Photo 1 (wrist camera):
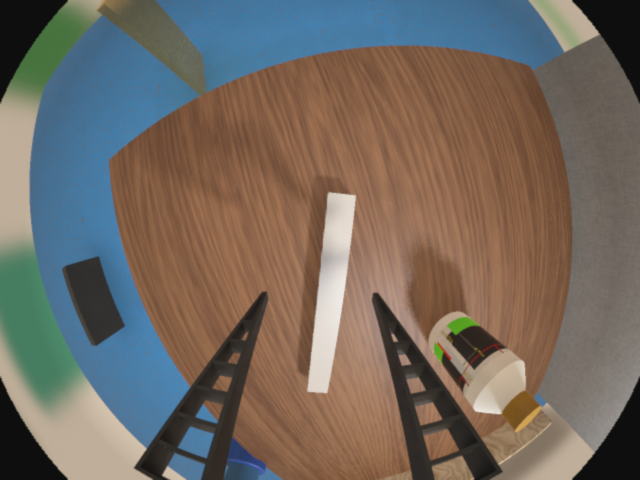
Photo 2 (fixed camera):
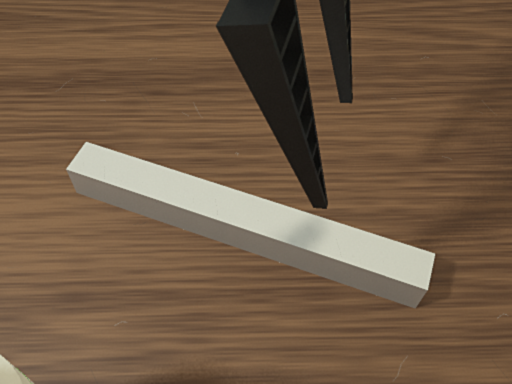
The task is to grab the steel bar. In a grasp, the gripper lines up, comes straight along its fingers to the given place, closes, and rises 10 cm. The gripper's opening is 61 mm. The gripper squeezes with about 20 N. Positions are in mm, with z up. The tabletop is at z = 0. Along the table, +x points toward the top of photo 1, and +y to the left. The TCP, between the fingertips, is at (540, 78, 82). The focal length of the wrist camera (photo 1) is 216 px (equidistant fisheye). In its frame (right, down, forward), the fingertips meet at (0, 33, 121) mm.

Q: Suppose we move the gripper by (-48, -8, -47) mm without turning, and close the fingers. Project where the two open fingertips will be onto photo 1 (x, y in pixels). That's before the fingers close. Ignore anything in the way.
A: (293, 325) and (364, 325)

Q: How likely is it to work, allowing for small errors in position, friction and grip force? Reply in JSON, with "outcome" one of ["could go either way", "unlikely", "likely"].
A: {"outcome": "unlikely"}

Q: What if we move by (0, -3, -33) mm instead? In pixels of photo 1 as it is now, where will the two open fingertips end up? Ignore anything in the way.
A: (281, 278) and (365, 278)

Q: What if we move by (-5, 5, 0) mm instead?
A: (260, 303) and (363, 305)

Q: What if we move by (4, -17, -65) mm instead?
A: (304, 262) and (374, 262)

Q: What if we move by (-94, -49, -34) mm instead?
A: (341, 373) and (405, 368)

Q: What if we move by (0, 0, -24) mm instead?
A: (275, 282) and (364, 283)

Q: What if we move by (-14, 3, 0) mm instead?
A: (264, 316) and (365, 317)
